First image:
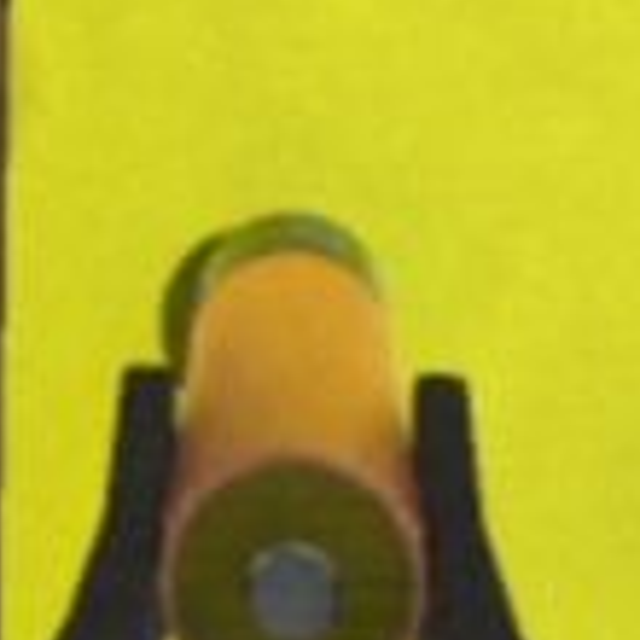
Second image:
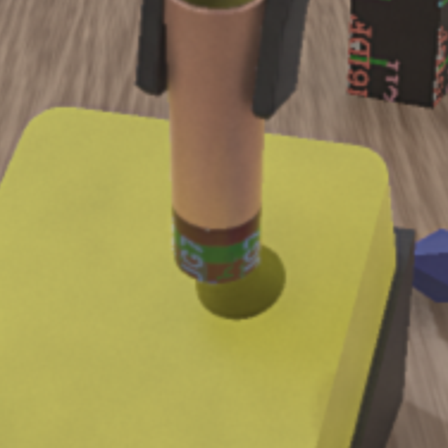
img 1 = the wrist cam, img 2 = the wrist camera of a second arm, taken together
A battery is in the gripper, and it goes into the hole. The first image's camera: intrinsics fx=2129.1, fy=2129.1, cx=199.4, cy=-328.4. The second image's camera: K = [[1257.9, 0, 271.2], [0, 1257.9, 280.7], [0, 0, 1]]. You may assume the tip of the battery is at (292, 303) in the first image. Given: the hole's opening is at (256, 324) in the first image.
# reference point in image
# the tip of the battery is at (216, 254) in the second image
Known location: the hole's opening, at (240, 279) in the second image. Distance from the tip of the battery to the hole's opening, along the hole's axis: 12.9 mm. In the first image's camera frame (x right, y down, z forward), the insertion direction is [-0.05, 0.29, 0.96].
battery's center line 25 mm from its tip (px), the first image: (292, 388)
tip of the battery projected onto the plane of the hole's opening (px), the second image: (227, 285)
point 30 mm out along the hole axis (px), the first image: (281, 324)
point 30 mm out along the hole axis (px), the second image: (216, 203)
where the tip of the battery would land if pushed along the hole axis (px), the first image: (280, 304)
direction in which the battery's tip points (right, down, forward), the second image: [-0.03, 0.71, 0.70]
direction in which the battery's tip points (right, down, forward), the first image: [0.04, 0.00, 1.00]
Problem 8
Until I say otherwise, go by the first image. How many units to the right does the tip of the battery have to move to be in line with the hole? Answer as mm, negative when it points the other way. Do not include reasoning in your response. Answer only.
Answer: -3
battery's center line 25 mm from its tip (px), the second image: (217, 161)
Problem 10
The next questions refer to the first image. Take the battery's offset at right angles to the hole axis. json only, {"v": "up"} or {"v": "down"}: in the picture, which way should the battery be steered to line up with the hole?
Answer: {"v": "down"}
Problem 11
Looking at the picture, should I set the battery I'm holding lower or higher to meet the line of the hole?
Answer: lower
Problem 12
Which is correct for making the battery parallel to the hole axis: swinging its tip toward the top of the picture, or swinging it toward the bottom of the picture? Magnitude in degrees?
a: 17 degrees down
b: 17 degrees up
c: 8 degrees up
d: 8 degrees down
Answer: a
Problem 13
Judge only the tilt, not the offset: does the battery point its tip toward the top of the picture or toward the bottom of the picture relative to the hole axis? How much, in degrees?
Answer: 17 degrees up
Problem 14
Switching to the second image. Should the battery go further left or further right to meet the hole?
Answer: right
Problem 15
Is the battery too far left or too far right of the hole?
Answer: left
